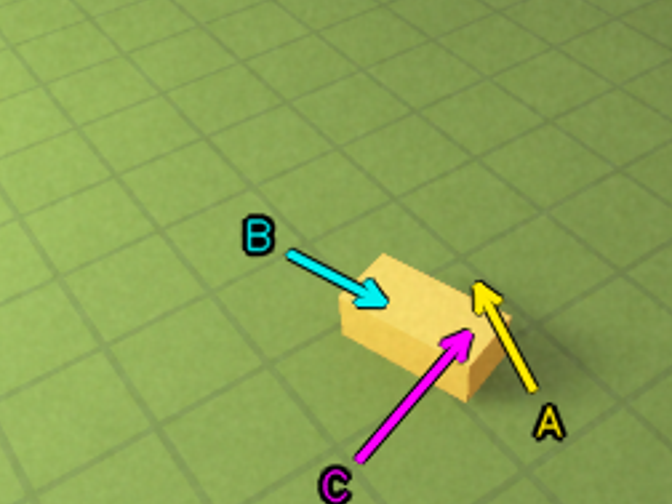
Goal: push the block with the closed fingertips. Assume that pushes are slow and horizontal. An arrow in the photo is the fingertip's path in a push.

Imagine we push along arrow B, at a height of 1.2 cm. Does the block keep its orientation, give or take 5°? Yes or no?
Yes
